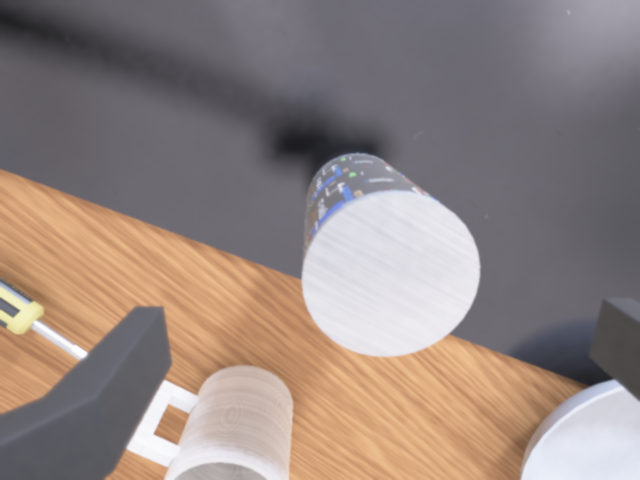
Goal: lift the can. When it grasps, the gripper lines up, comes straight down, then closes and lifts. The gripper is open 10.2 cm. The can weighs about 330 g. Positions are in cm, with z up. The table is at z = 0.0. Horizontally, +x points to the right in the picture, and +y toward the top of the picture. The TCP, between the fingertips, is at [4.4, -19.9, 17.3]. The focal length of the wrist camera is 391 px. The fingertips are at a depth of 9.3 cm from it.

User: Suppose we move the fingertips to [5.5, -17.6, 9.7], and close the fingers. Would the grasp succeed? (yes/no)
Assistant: no
